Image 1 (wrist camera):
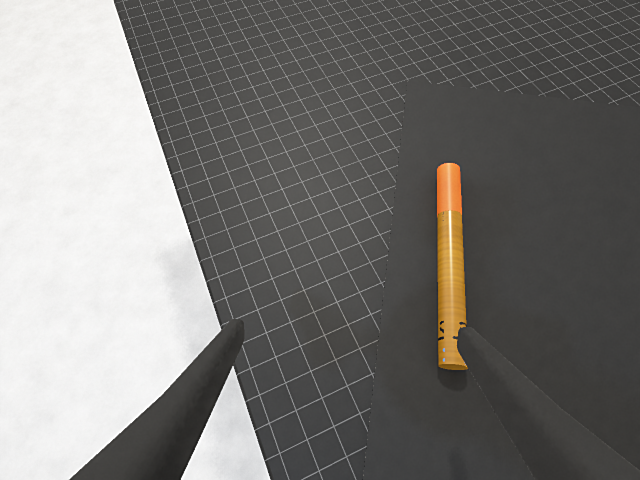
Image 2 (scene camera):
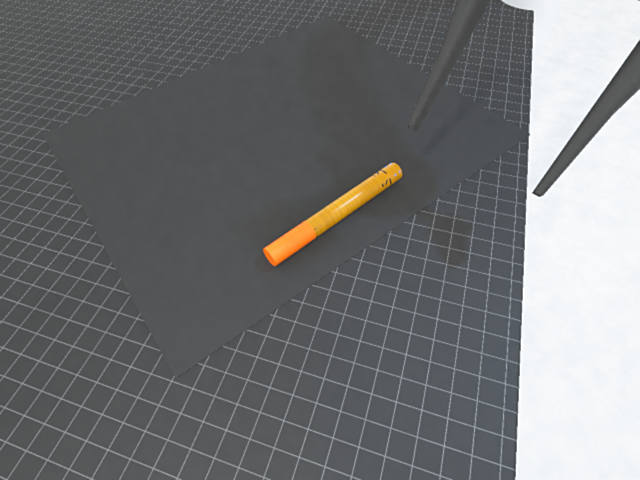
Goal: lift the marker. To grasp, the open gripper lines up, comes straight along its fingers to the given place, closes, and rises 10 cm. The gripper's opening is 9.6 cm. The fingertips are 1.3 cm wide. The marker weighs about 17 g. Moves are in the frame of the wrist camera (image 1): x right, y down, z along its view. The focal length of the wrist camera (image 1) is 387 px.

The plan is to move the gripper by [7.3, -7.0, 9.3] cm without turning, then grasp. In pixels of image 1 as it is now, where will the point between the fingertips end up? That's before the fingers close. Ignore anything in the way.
[444, 200]

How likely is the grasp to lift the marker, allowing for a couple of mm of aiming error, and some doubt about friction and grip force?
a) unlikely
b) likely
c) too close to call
b
